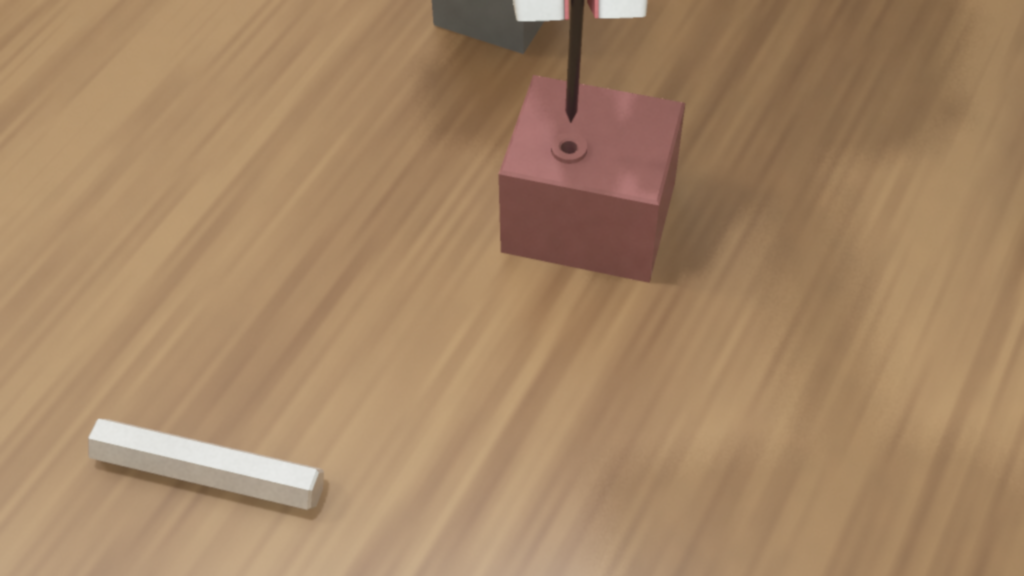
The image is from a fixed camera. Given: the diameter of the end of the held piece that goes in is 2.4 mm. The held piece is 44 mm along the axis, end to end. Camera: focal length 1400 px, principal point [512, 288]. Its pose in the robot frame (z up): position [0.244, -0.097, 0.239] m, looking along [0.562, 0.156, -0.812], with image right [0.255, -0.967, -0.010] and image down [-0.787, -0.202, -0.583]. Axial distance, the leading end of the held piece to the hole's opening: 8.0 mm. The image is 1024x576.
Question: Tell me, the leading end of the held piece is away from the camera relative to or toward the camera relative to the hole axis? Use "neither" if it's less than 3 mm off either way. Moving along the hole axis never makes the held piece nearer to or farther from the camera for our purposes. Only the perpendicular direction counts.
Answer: neither

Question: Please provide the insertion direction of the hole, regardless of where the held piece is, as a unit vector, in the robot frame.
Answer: [0.00, 0.00, -1.00]

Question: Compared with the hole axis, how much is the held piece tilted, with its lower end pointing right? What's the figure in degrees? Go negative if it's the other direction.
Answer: -0.7

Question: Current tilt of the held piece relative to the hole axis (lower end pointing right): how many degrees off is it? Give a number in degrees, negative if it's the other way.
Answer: -0.7

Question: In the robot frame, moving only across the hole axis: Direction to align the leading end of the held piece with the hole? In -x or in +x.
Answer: +x

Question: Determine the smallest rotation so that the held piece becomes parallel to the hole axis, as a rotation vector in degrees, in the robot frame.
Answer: [-1, 3, 0]

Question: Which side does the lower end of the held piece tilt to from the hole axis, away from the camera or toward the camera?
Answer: Away

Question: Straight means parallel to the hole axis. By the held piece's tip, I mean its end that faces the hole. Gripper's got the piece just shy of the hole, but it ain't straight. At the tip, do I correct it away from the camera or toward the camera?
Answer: Toward
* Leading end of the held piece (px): [570, 122]
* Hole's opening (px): [569, 146]
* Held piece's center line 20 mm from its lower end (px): [574, 52]
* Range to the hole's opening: 28.2 cm
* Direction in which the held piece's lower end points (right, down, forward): [0.00, 0.53, 0.84]
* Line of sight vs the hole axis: 41.5°
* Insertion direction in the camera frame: [0.01, 0.58, 0.81]
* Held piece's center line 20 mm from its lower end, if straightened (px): [573, 48]
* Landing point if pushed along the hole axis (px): [569, 149]
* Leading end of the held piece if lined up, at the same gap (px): [570, 118]
